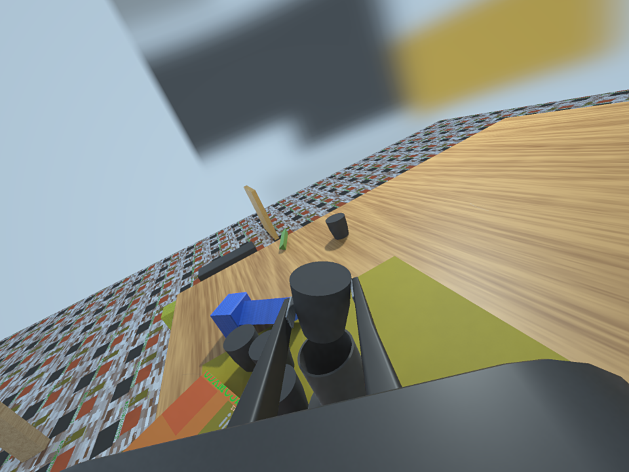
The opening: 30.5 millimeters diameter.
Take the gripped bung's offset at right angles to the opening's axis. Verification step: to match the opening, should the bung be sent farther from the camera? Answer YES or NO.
NO
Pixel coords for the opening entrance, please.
(325, 349)
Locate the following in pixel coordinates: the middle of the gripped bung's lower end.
(323, 326)
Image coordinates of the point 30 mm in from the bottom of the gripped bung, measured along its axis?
(320, 281)
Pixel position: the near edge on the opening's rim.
(335, 369)
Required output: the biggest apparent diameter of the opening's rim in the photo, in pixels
57 px
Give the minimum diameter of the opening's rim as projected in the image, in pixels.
41 px
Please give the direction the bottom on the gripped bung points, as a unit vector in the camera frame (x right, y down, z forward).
[0.06, 0.91, 0.41]
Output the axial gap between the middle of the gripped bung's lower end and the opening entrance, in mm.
9.3 mm
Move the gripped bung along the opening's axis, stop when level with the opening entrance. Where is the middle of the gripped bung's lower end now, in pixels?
(329, 338)
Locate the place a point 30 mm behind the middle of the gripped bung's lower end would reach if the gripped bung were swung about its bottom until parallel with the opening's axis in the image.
(302, 284)
